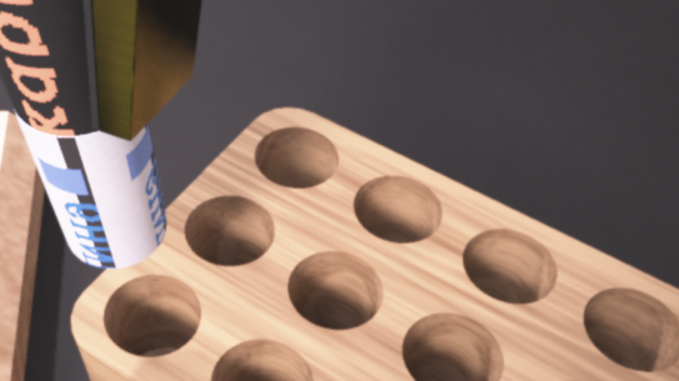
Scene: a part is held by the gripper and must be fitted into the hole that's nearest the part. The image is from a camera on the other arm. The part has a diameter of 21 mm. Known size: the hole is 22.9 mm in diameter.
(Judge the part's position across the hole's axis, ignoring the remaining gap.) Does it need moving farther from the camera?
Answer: No.
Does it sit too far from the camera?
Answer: Yes.
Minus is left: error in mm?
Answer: -4.0 mm
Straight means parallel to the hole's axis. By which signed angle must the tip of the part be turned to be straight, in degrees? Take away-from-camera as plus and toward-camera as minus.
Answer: -2°
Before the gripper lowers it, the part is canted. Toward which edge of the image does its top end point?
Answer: Left
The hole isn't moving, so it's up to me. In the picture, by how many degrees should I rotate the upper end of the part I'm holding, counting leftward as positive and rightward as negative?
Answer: -2°
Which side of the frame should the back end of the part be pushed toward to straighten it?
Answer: Right
